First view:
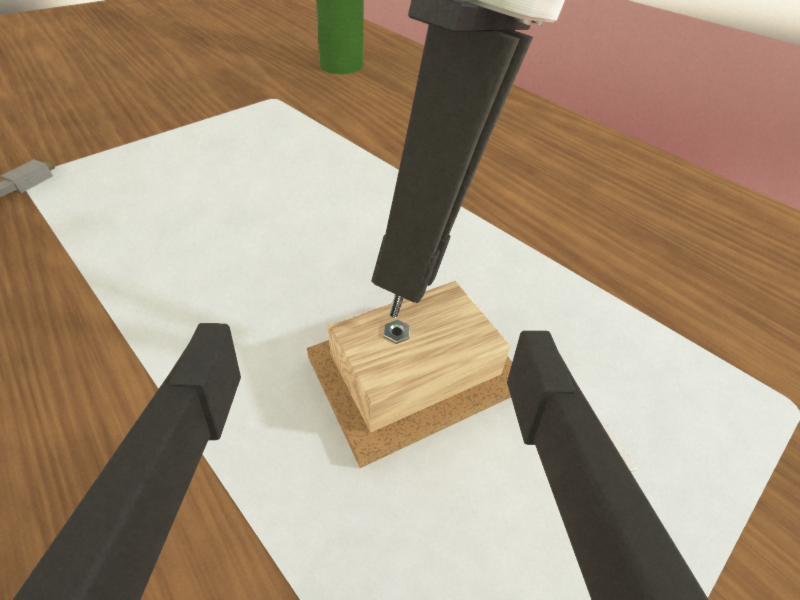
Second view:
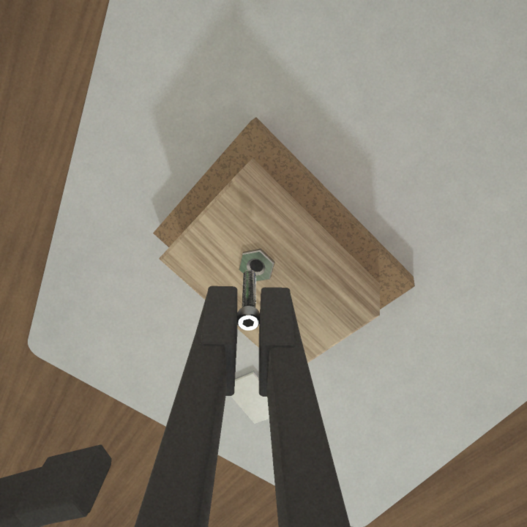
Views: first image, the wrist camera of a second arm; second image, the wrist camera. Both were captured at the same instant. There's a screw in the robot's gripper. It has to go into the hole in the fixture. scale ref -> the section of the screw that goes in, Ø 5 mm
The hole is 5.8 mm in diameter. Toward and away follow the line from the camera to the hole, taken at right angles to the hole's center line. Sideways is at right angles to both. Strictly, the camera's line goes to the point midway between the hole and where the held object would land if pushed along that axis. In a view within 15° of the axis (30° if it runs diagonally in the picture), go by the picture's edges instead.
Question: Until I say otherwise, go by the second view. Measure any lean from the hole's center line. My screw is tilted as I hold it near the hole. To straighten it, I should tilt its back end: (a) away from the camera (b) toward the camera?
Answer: b

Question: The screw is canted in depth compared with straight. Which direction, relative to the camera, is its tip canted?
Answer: Toward the camera

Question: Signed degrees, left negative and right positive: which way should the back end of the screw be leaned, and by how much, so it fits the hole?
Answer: -16.1°

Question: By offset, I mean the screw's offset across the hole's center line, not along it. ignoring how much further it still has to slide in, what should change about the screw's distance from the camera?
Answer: make it farther

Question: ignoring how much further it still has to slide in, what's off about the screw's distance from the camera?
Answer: it's too close
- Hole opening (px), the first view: (397, 330)
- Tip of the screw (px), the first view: (393, 314)
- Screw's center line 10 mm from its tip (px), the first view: (398, 299)
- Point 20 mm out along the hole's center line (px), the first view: (398, 304)
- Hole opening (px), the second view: (255, 267)
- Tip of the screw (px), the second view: (249, 274)
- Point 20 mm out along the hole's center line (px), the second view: (242, 292)
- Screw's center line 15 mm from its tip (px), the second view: (248, 300)
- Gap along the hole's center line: 10.7 mm
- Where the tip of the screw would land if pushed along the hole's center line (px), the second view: (256, 261)
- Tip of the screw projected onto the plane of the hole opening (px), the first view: (392, 328)

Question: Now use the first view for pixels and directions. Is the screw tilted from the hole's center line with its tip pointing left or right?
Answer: Left

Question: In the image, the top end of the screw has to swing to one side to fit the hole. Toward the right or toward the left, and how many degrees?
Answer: Toward the left, 12.7°
